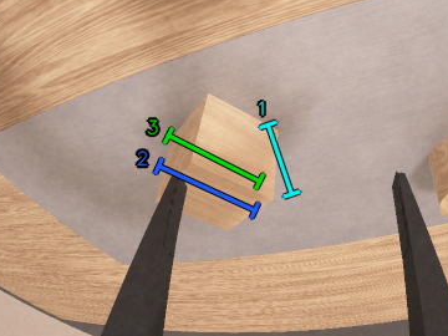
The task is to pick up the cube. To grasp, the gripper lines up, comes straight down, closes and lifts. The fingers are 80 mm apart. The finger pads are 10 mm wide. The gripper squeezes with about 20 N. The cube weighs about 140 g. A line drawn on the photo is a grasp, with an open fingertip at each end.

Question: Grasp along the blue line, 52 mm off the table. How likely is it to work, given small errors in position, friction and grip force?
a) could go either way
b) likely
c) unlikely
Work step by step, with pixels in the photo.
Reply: Open fingertips: (158, 165) and (254, 210)
Way in: clear.
The fingers overlap it by 9 mm from their tips.
Width at the pads: 61 mm
Once gripped, the pads press on it head-on.
Weight: about 140 g
Center of mass: (217, 165), 3 mm horizontally from the middle of where it's gripped
The pads can hold that.
Answer: b
